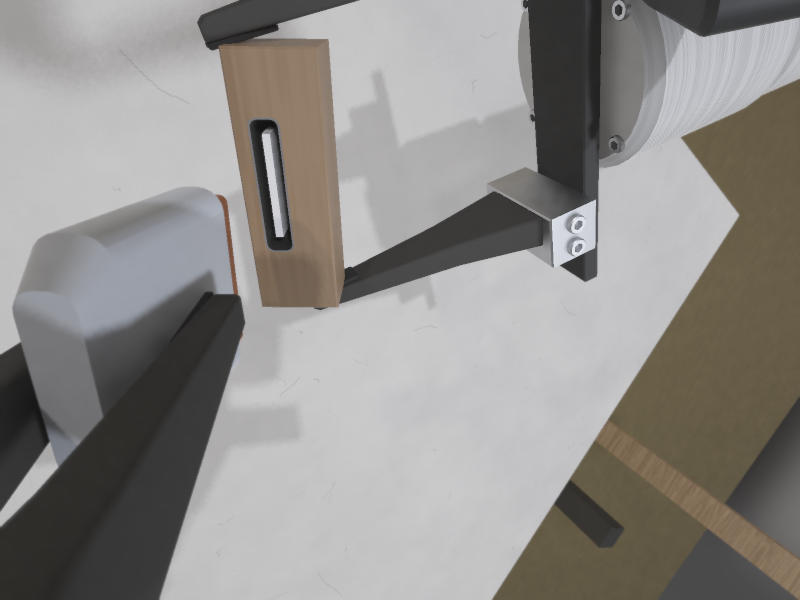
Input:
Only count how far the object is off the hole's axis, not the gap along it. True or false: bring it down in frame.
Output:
False
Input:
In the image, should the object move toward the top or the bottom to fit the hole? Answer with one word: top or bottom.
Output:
top
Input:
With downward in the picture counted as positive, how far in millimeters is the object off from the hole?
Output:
+8.9 mm
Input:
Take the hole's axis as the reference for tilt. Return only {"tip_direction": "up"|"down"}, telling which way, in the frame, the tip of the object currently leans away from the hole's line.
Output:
{"tip_direction": "down"}
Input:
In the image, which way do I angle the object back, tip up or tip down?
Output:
Tip up
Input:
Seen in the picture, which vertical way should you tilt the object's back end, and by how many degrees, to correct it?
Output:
Down, 10°
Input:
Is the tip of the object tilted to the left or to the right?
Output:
The tip is tilted to the right.
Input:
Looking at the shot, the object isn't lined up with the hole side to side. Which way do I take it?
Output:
Right
